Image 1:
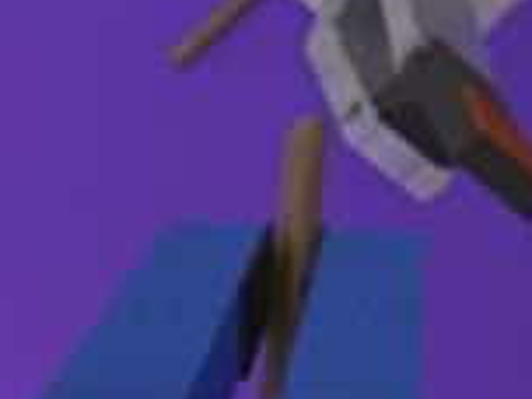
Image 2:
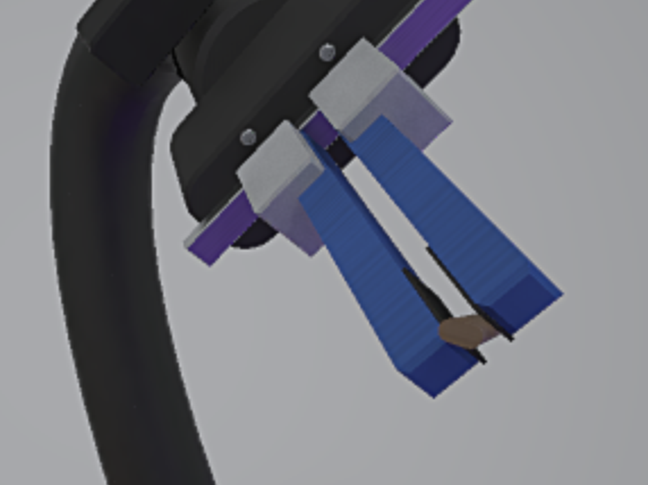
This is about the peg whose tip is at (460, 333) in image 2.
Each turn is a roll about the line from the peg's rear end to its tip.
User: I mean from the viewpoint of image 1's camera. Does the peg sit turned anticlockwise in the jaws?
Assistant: No
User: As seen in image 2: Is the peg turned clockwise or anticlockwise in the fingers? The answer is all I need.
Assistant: Anticlockwise
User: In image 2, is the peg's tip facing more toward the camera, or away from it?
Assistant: Toward
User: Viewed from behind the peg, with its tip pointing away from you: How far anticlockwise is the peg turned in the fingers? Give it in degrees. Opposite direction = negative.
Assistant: -30
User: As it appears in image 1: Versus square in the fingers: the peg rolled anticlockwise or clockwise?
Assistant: Clockwise
